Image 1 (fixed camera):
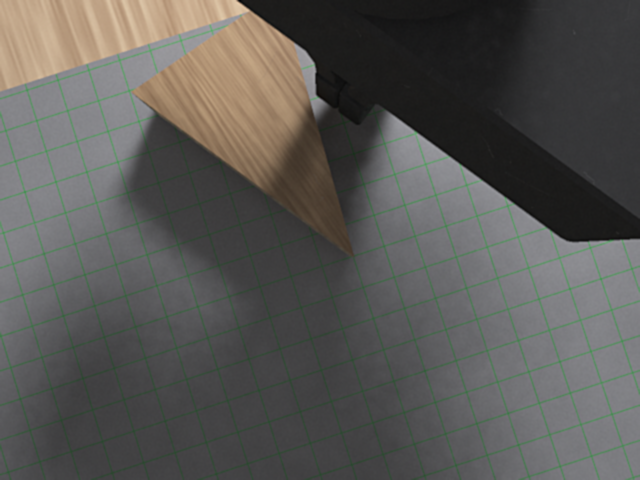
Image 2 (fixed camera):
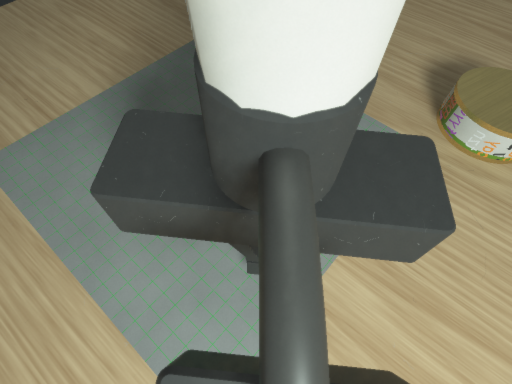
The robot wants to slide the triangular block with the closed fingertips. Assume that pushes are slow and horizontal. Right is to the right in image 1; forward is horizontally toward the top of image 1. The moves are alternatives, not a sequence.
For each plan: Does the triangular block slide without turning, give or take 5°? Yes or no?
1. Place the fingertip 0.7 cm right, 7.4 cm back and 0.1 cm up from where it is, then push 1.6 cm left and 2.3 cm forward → Yes
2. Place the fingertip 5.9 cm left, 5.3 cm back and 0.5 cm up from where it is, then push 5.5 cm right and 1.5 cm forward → No
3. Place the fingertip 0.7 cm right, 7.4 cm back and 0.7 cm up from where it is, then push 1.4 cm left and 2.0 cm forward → Yes
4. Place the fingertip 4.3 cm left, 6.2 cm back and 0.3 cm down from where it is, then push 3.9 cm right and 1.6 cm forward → No
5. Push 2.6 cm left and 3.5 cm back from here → No
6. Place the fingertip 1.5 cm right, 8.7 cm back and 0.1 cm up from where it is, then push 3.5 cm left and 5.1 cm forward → Yes
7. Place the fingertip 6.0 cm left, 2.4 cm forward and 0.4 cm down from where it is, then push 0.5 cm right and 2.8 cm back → No
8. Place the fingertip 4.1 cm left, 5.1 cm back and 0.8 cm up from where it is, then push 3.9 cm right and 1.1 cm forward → No
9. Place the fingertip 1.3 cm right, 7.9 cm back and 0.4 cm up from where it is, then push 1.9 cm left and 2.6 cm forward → Yes
